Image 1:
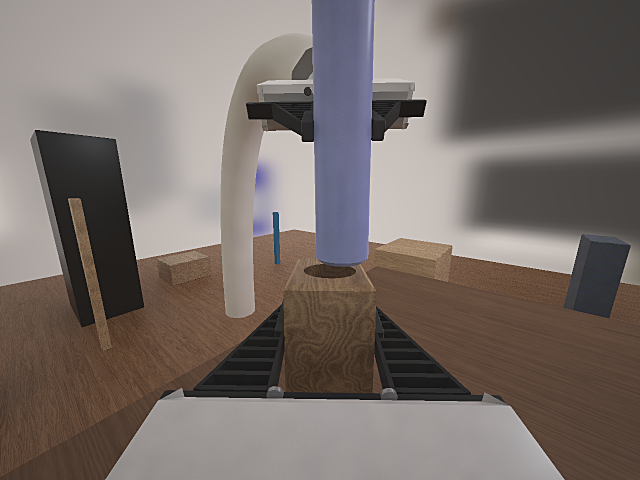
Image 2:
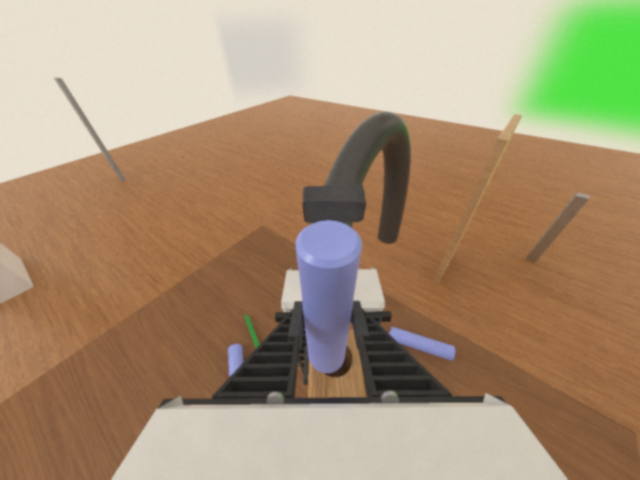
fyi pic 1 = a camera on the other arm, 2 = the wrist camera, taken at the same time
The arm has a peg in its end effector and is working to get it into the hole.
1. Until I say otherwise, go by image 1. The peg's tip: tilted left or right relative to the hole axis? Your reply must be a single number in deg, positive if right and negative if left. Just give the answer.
1
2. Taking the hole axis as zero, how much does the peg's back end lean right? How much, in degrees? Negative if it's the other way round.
-1
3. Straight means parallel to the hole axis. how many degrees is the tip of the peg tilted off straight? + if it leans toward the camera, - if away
-2°
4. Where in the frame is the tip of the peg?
x=341, y=260
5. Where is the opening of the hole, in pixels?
x=329, y=270
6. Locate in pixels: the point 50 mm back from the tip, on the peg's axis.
x=342, y=152
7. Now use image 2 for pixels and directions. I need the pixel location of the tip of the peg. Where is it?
x=326, y=354
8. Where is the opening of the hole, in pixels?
x=334, y=357
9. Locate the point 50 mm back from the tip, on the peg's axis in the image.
x=327, y=320
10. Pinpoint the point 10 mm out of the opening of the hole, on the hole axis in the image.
x=334, y=352
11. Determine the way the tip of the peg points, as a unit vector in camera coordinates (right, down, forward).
[0.01, 0.71, 0.70]
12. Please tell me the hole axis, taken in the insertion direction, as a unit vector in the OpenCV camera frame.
[0.03, 0.69, 0.73]
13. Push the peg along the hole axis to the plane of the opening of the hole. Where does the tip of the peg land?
x=326, y=357
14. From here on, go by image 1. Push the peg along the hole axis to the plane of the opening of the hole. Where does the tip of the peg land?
x=341, y=270
